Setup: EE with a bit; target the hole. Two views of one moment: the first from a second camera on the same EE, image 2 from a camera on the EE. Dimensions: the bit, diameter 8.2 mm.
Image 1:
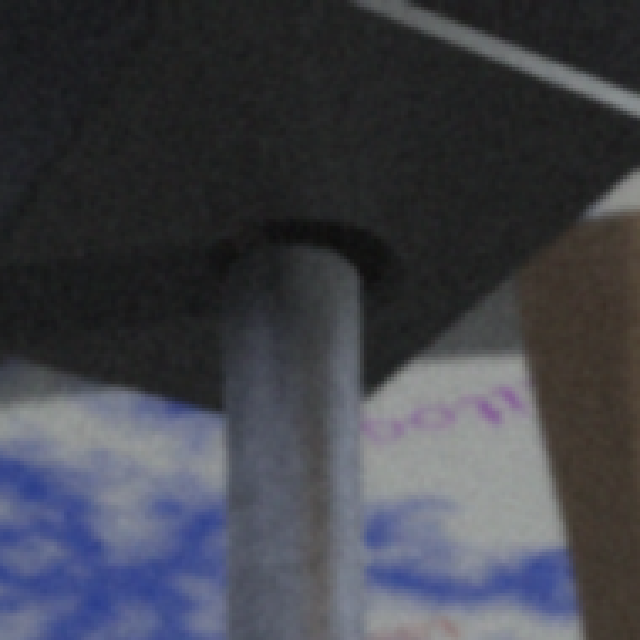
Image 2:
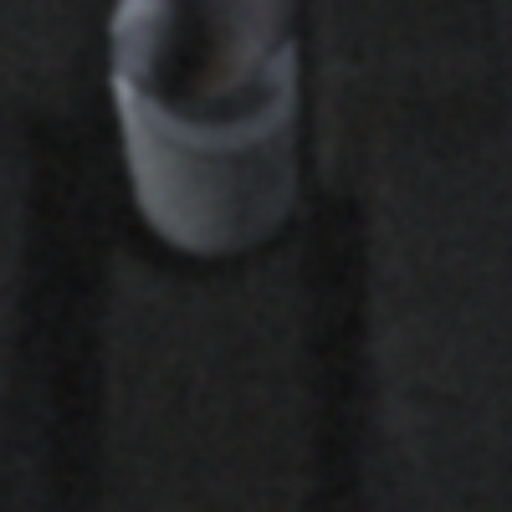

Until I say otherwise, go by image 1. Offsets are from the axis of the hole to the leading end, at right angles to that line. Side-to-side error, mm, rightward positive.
-1 mm
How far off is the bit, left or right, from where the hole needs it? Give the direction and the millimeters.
1 mm left
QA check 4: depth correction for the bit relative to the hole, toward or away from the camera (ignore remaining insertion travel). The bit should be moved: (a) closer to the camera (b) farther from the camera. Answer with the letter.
b
